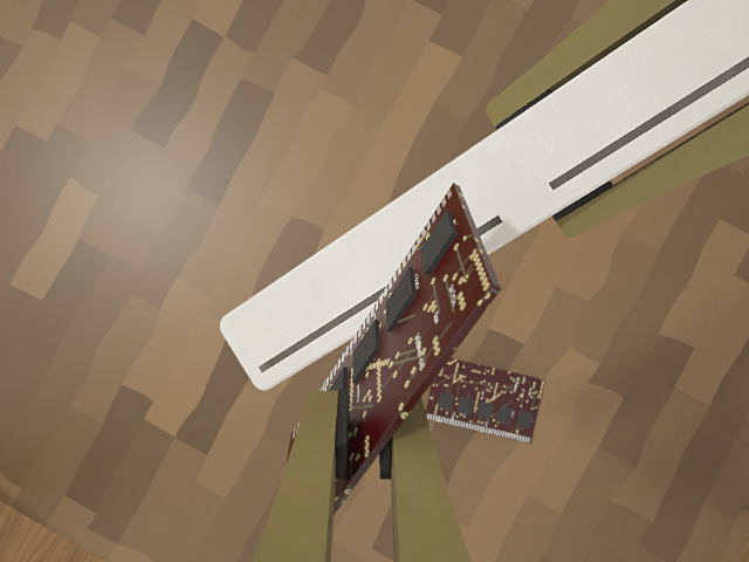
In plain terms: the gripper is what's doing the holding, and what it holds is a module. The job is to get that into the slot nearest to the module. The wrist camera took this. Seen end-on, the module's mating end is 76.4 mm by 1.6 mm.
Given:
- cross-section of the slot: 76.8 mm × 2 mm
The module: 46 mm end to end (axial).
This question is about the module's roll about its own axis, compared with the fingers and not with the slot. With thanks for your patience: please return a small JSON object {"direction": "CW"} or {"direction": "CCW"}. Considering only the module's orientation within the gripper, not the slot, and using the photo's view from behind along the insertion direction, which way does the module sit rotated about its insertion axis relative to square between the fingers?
{"direction": "CW"}
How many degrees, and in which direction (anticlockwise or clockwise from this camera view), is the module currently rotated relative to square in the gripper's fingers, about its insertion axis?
28°, clockwise
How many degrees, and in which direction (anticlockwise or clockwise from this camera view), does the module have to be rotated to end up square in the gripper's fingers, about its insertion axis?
28°, anticlockwise
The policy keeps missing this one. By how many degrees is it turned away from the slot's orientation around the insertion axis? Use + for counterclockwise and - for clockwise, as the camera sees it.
25°
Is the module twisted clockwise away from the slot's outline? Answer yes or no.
No
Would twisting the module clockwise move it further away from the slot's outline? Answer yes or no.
No
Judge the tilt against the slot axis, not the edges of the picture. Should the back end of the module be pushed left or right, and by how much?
Left, 15°
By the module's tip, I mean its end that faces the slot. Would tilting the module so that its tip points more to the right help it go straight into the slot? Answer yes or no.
yes
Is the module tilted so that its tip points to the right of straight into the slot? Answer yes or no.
no
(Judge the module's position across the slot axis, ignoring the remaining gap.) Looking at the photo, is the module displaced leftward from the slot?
No
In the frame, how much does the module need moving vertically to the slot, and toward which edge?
2 mm, toward the top edge
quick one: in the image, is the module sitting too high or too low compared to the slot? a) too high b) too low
b
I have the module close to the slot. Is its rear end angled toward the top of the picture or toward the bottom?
Bottom
